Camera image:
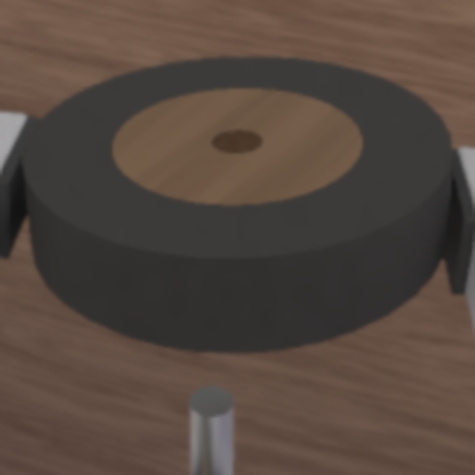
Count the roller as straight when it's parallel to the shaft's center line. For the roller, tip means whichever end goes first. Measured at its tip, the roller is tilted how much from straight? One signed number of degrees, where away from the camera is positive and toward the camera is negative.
-6°
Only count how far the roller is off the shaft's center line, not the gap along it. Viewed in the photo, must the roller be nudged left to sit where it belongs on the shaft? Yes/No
Yes
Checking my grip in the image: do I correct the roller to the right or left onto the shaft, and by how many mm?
Left, 3.6 mm
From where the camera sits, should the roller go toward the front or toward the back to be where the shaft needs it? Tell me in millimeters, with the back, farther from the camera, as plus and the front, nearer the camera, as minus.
-3.2 mm
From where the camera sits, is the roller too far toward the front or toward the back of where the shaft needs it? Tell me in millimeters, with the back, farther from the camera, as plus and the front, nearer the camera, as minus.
+3.2 mm
